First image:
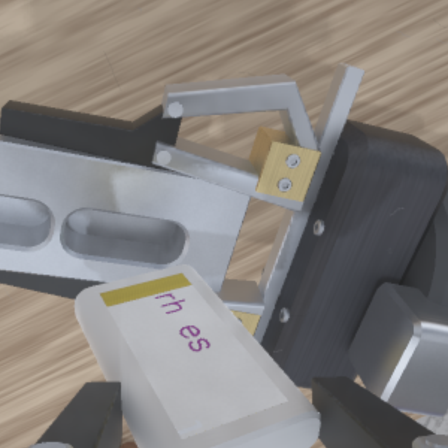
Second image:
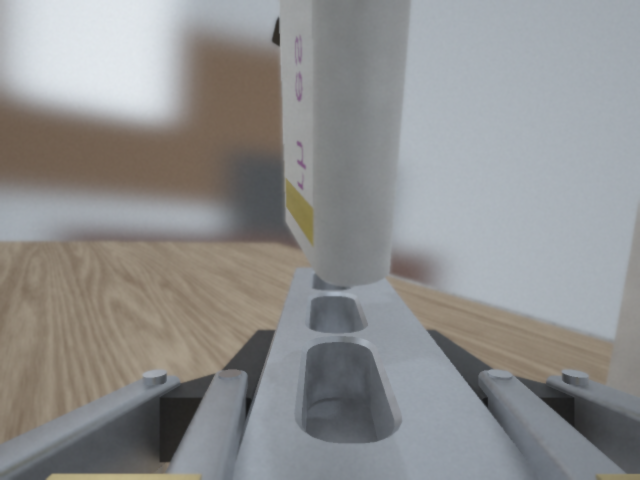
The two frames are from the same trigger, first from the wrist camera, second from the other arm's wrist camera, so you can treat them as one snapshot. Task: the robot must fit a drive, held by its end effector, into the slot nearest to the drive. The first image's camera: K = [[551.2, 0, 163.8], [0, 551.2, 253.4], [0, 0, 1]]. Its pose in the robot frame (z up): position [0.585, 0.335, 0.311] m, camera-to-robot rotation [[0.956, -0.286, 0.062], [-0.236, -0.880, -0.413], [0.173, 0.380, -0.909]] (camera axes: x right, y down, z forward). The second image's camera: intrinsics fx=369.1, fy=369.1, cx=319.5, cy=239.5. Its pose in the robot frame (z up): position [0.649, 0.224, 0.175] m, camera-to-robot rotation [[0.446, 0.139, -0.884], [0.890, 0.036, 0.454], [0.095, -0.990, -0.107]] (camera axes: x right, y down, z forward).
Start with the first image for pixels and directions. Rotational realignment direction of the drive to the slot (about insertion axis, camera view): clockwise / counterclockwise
clockwise
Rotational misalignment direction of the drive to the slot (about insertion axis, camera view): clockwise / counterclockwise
counterclockwise
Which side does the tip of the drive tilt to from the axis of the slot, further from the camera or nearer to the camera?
Nearer
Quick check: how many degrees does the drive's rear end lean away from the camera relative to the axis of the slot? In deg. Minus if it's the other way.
6
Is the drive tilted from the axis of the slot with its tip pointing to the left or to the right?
Left
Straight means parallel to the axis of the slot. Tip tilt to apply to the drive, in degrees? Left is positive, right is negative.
-13°
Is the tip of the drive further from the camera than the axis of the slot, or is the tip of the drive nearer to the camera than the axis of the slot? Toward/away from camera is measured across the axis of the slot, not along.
Further
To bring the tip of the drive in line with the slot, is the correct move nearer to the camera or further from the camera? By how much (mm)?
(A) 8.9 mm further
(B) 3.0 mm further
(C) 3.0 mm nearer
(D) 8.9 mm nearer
C
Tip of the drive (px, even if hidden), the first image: (136, 291)
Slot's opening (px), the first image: (126, 239)
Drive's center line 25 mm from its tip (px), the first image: (170, 343)
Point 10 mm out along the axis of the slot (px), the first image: (129, 253)
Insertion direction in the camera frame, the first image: [-0.17, -0.47, 0.87]
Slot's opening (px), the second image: (342, 375)
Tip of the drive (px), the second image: (329, 244)
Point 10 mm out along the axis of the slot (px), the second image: (343, 330)
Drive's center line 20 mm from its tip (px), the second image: (330, 143)
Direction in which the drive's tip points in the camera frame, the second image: [0.00, 0.93, 0.36]
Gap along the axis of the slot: 28.2 mm
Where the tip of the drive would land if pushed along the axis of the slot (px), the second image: (328, 376)
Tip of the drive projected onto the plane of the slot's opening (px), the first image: (126, 247)
